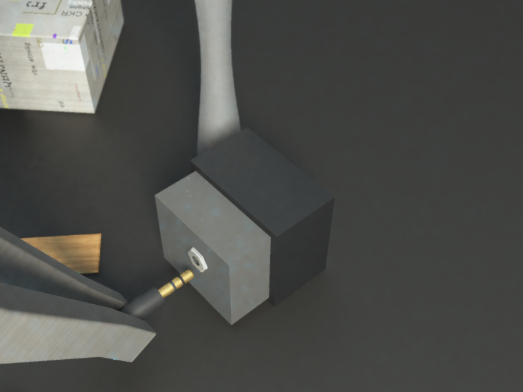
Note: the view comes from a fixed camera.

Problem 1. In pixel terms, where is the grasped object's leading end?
(191, 272)

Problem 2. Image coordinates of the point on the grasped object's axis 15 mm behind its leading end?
(155, 297)

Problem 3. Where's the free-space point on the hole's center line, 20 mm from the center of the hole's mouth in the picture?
(146, 293)

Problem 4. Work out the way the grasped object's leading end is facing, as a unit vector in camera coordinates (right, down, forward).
[0.74, -0.51, 0.44]

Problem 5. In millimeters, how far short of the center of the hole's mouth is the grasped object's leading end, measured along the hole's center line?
1.2 mm

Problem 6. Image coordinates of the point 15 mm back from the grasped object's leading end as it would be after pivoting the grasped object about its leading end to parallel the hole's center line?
(155, 296)

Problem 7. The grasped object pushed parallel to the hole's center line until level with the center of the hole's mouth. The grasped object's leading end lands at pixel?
(194, 271)

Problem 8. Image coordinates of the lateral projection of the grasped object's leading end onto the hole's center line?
(193, 262)

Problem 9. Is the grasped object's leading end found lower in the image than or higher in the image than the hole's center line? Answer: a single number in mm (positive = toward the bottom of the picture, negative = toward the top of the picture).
+2.5

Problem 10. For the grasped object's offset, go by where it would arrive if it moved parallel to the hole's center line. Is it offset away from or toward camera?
Away

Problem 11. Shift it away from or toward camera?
Toward

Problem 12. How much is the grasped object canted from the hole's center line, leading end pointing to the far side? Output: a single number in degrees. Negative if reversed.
-1
